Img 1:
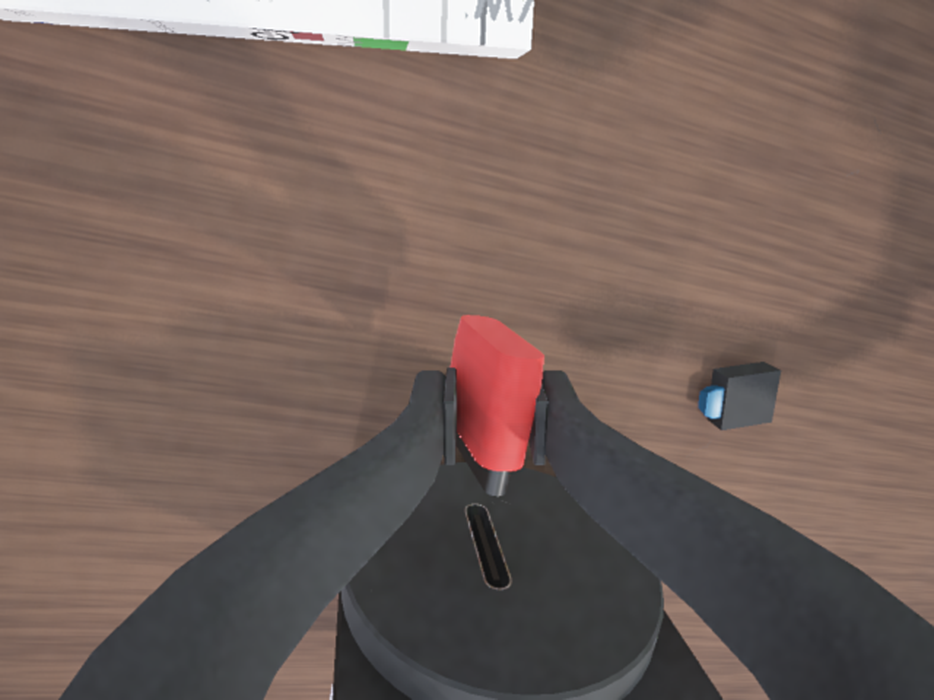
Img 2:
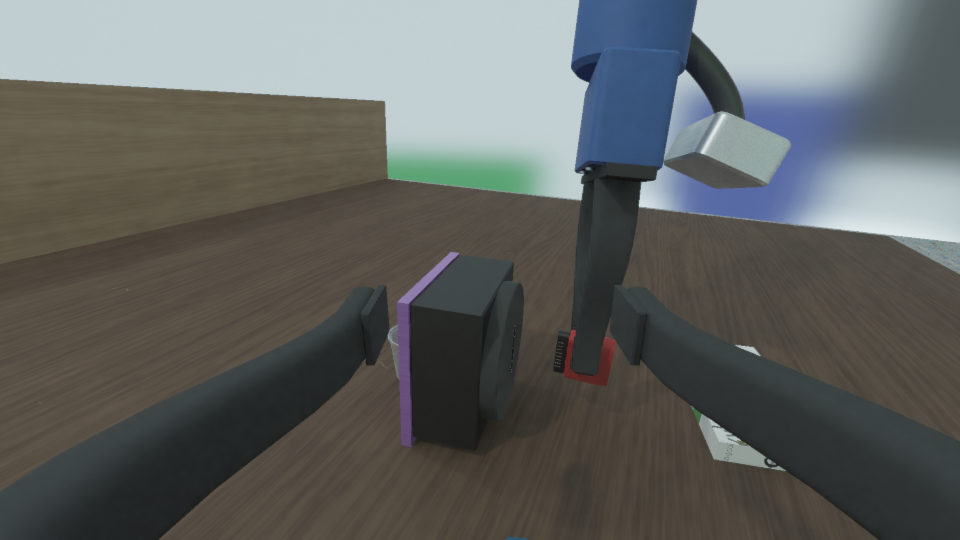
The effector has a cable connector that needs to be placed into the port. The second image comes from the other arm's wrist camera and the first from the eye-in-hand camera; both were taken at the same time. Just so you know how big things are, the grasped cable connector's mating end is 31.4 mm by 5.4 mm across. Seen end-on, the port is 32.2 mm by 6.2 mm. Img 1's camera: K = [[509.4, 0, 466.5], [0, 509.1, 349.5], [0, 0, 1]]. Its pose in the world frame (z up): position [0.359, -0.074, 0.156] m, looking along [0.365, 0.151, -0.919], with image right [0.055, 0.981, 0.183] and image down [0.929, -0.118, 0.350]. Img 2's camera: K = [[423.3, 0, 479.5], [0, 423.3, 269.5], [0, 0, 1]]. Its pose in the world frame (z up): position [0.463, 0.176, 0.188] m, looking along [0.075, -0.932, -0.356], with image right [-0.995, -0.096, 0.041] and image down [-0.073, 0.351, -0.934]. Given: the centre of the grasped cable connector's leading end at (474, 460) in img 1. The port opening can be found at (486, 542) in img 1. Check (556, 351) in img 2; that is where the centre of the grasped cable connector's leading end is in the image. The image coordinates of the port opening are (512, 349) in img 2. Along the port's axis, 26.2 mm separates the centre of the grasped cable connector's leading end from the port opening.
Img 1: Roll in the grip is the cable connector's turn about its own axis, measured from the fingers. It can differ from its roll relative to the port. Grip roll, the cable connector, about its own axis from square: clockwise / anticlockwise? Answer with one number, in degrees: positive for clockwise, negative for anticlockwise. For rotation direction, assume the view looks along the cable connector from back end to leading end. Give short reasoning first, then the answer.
Across its leading end, its midline runs from (464, 460) to (484, 459)
Square in the fingers, that would run from (463, 458) to (485, 461)
So it's rolled about 20° anticlockwise
Answer: -20
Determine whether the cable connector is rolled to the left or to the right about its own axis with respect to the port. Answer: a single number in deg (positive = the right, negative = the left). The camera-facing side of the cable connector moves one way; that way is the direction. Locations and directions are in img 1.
9
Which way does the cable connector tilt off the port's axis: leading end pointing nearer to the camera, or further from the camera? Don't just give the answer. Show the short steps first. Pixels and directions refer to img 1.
If it were straight, the cable connector would be seen about 58° from end-on
It's seen about 61° from end-on
Its back end leans 61 - 58 = 3° further from the camera, so its leading end points nearer to the camera
Answer: Nearer
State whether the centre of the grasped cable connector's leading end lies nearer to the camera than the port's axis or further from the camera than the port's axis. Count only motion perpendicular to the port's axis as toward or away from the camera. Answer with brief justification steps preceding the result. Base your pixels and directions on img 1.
Img 1: leading end at (474, 460), port at (486, 542)
Img 2: leading end at (556, 351), port at (512, 349)
Let g be the gap along the axis, d the offset away from img 1's camera, and s the offset to the right in img 1
s ≈ -5.9 mm
In img 1 it looks 18.5 mm out along the axis: 0.77 g + 0.64 d + 0.02 s = 18.5
In img 2 it looks -3.7 mm across the axis (down is positive): 0.97 d + 0.25 s = -3.7
Solving: g = 26.1 mm, d = -2.3 mm
Answer: Nearer
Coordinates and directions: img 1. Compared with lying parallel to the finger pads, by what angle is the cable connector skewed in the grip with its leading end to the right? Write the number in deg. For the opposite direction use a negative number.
-10
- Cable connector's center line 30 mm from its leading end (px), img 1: (496, 347)
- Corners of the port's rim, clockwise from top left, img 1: (464, 505), (484, 505), (512, 586), (488, 588)
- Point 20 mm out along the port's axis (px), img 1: (495, 479)
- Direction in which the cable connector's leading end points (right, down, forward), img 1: [-0.17, 0.94, 0.29]
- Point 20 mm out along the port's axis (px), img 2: (544, 355)
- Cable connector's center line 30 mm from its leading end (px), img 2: (605, 362)
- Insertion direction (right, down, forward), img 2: [-0.97, -0.13, 0.23]
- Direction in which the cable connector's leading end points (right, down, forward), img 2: [-0.94, -0.18, 0.28]
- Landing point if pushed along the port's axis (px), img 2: (514, 344)
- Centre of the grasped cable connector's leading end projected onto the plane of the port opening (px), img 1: (463, 544)
